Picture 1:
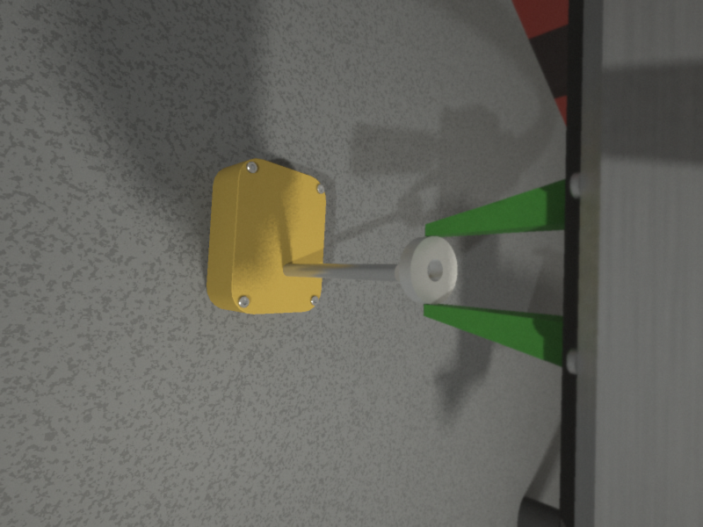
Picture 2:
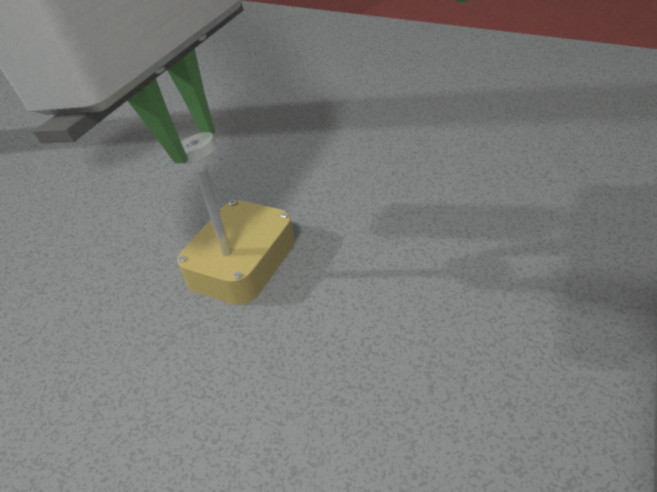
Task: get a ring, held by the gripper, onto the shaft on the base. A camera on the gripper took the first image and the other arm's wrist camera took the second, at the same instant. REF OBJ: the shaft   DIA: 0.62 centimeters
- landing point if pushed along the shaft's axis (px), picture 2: [202, 167]
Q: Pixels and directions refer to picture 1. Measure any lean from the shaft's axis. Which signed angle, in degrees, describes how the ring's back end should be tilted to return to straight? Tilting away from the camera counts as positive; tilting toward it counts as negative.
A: +14°
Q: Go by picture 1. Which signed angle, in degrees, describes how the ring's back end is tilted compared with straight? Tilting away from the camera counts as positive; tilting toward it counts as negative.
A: -14°
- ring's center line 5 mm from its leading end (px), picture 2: [193, 144]
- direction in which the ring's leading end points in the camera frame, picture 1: [-0.58, -0.01, 0.82]
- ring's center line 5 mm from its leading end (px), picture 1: [433, 270]
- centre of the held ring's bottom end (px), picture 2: [197, 152]
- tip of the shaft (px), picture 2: [201, 168]
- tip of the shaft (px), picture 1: [399, 272]
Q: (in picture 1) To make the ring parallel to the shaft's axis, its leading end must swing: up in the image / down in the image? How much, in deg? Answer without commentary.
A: 0 degrees
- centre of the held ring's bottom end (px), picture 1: [422, 270]
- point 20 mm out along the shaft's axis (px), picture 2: [191, 136]
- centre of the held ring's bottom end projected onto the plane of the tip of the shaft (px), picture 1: [399, 269]
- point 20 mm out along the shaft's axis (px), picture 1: [452, 274]
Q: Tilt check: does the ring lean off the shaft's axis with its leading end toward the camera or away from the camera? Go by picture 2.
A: toward
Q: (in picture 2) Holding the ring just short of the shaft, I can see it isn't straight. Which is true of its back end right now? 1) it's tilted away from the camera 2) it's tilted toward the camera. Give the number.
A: 1
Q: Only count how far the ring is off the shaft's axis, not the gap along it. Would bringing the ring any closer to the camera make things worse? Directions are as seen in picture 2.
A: No
